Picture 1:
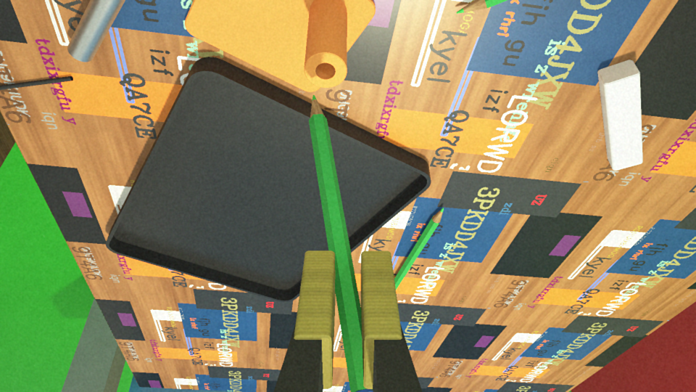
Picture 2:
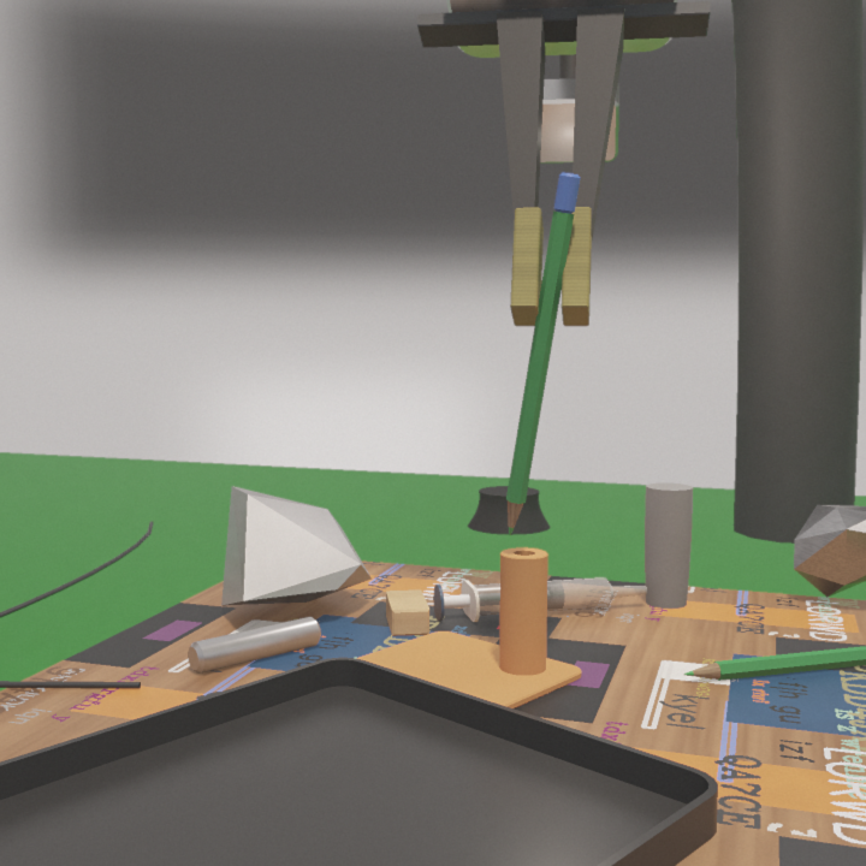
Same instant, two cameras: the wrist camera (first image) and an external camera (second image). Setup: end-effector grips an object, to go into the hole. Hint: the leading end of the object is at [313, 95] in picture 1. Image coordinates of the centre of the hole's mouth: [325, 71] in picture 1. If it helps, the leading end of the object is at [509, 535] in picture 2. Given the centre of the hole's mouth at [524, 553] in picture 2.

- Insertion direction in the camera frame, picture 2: [0.00, 0.99, 0.12]
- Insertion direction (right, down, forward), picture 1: [0.00, -0.77, 0.64]
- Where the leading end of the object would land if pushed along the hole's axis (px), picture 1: [314, 83]
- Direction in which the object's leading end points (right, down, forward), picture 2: [-0.14, 0.96, 0.24]
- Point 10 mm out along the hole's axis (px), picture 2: [524, 527]

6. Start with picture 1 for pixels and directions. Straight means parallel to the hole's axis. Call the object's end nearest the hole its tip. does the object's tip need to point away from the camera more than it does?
yes

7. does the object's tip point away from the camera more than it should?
no

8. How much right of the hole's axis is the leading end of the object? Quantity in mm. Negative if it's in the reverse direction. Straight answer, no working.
-4.4

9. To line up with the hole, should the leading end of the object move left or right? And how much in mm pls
Right, 4.4 mm

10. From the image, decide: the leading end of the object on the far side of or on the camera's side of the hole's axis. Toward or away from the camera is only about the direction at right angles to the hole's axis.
Far side

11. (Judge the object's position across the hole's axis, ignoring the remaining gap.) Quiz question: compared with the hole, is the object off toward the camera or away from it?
Away from it
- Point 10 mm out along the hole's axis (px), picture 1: [324, 86]
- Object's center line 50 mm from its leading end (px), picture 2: [531, 409]
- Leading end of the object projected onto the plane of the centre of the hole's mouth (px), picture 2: [509, 556]
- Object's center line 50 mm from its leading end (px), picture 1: [329, 191]
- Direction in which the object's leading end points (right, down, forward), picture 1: [-0.16, -0.82, 0.55]
